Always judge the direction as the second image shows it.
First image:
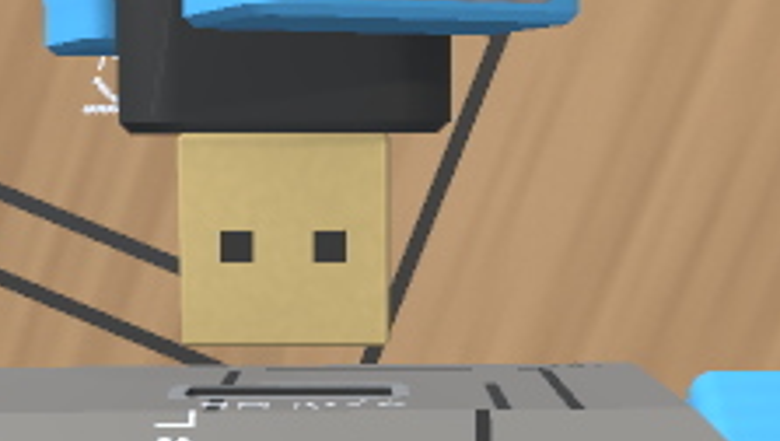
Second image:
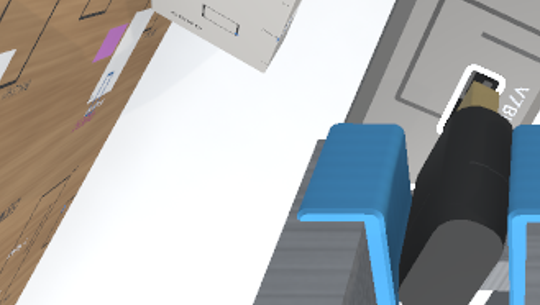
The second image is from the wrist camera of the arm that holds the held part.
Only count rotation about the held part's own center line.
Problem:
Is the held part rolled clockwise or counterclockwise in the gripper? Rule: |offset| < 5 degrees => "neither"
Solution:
Clockwise
